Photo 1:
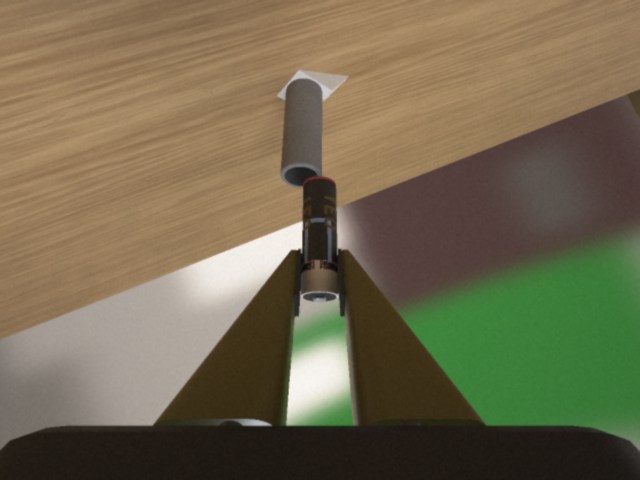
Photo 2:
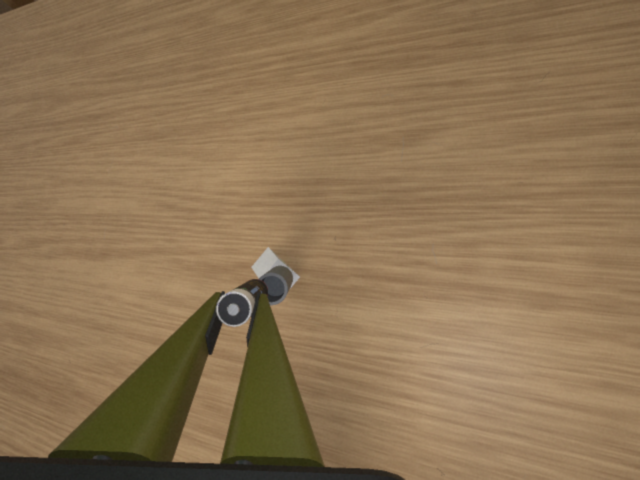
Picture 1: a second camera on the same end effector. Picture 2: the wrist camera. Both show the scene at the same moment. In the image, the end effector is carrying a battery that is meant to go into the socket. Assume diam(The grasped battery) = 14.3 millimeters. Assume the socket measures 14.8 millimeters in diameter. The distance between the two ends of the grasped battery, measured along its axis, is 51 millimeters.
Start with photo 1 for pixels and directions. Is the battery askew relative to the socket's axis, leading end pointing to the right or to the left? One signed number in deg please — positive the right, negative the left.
0
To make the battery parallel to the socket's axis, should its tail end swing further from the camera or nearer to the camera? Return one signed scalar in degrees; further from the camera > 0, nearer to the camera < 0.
-1
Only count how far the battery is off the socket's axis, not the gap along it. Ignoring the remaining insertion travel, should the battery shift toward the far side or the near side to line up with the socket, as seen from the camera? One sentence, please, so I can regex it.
It should shift toward the far side.
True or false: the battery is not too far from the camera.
True
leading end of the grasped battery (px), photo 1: (319, 184)
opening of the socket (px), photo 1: (301, 176)
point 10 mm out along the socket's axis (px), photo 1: (300, 196)
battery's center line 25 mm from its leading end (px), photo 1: (319, 237)
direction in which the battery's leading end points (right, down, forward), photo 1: [0.00, -0.91, 0.41]
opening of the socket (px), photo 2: (271, 289)
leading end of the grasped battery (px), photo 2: (255, 291)
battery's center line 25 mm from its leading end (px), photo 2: (246, 299)
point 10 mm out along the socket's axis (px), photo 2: (269, 291)
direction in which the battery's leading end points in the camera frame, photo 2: [-0.01, 0.01, 1.00]
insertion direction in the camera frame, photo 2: [-0.01, -0.01, 1.00]
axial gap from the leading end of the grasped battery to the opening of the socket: 4.9 mm
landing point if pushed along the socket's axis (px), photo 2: (256, 290)
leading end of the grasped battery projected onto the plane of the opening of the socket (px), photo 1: (319, 175)
